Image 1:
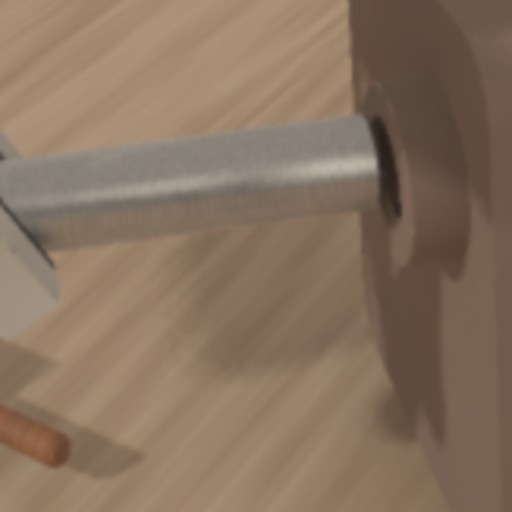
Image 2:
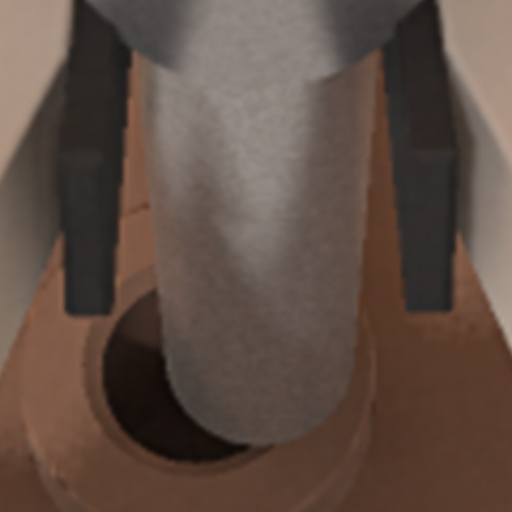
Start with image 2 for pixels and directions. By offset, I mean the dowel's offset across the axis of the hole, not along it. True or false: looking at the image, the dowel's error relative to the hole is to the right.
True
